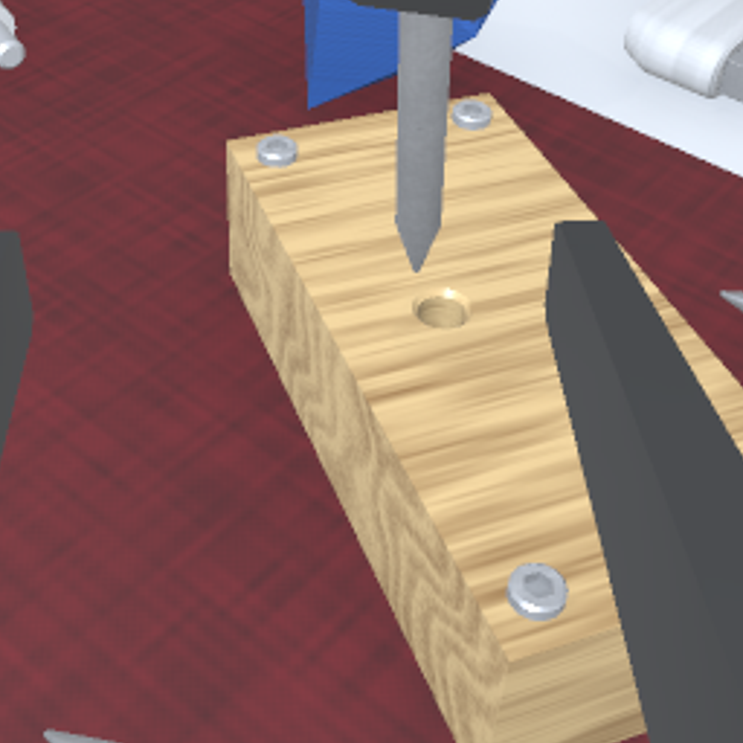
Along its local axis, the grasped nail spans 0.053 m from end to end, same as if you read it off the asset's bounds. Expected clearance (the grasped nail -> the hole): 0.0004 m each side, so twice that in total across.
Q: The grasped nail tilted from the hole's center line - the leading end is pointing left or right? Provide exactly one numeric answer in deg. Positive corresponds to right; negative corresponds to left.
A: 2
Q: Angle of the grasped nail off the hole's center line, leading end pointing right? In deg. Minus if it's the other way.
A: 2
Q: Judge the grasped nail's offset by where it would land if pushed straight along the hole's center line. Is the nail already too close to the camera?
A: Yes
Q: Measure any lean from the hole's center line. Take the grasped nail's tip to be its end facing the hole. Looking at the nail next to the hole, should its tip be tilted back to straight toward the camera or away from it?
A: Its tip should be tilted back toward the camera.
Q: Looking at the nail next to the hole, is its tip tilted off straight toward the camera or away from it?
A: Its tip is tilted off away from the camera.
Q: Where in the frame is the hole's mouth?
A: (442, 308)
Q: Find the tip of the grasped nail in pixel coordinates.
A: (416, 270)
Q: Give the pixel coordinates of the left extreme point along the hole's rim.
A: (418, 305)
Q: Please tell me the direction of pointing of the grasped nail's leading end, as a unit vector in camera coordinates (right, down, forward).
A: [0.02, 0.67, 0.74]
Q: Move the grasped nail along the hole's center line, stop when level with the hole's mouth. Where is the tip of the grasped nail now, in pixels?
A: (412, 313)
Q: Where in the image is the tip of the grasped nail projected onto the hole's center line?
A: (447, 265)
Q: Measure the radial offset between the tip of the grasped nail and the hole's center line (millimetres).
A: 3.8 mm
